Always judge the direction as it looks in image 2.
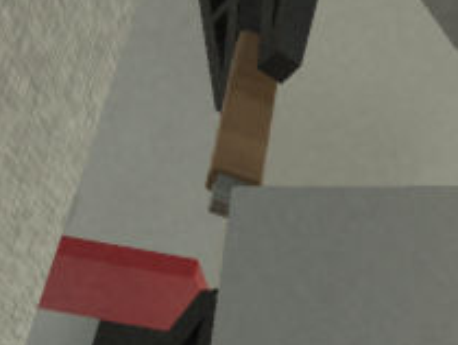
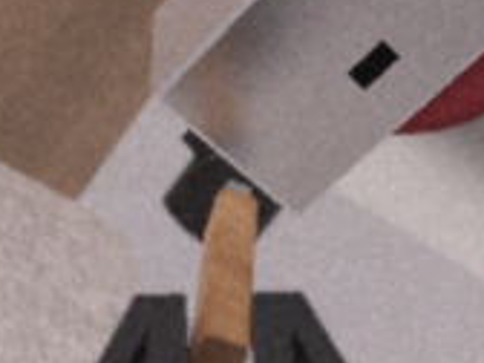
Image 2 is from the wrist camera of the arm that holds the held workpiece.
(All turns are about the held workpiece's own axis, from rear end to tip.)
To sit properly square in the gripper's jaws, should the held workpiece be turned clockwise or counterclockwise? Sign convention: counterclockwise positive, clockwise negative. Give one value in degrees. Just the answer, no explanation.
18
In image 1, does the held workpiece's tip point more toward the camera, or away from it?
toward
